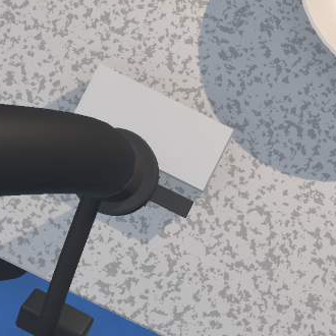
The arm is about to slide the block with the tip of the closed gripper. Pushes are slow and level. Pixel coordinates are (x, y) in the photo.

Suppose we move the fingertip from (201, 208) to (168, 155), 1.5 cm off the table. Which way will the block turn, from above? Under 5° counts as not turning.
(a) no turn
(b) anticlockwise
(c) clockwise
b
